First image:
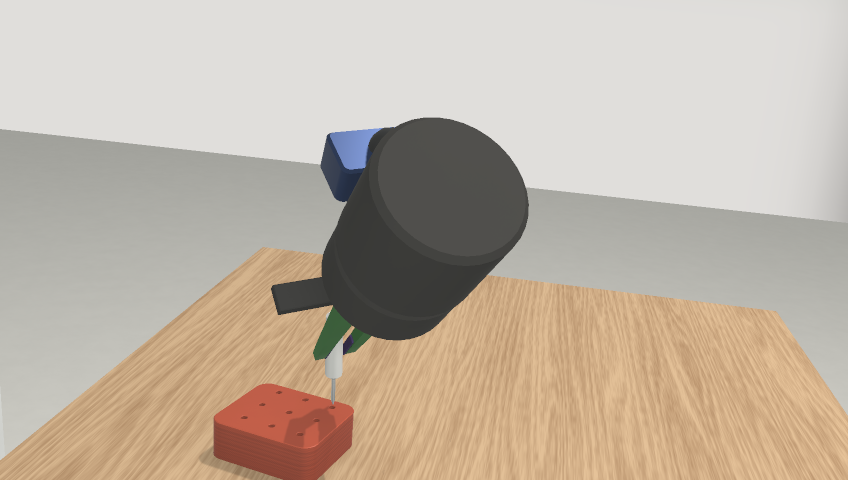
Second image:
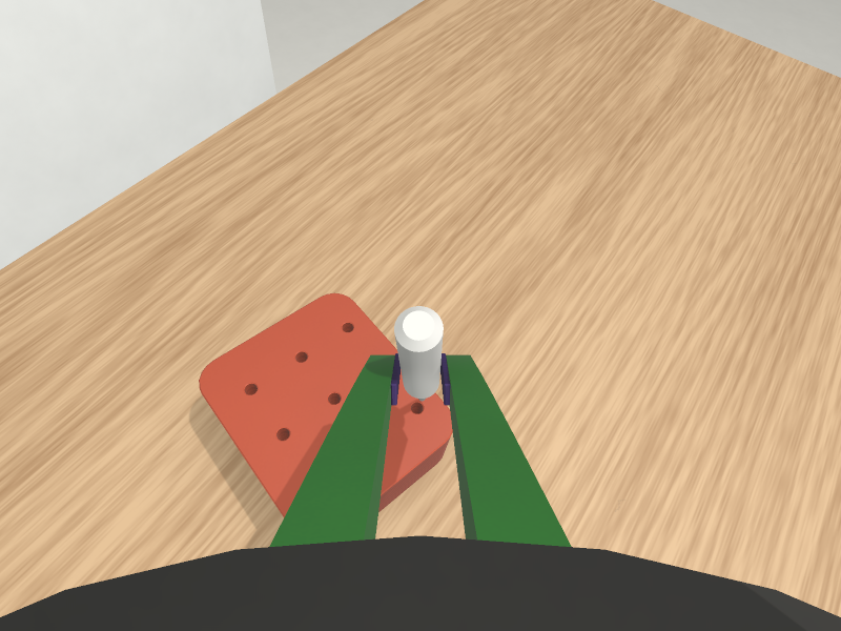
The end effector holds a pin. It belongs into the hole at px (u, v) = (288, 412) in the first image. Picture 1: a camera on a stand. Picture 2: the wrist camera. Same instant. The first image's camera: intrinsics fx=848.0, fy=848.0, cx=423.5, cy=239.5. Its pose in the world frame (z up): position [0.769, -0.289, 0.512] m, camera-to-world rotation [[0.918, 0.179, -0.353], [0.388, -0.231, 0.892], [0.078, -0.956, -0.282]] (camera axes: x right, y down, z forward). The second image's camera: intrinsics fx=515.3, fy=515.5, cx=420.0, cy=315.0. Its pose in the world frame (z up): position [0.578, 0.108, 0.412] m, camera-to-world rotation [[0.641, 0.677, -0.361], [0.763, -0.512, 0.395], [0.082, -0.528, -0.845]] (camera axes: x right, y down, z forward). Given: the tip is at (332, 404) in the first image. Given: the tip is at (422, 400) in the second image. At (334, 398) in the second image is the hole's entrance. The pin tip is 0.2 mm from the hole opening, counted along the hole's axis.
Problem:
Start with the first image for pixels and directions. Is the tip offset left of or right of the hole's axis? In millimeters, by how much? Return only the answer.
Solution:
right, 28.4 mm
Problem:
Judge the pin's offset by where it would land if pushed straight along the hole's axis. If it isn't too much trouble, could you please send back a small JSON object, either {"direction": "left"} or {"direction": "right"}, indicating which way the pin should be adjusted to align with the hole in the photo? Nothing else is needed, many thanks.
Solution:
{"direction": "left"}
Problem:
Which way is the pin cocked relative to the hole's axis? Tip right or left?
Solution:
right
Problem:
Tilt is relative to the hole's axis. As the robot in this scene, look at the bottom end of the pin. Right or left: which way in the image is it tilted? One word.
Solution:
right
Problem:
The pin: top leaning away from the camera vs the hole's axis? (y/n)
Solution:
no
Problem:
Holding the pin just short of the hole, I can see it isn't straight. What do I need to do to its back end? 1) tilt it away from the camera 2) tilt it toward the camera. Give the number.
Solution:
1
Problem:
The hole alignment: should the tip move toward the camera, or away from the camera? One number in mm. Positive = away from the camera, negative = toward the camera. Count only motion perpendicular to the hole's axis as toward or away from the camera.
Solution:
-11.3
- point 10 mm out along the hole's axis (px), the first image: (289, 398)
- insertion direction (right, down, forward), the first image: [-0.08, 0.96, 0.28]
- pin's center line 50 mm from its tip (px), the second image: (420, 355)
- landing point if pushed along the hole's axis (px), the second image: (422, 400)
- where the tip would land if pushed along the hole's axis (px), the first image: (332, 404)
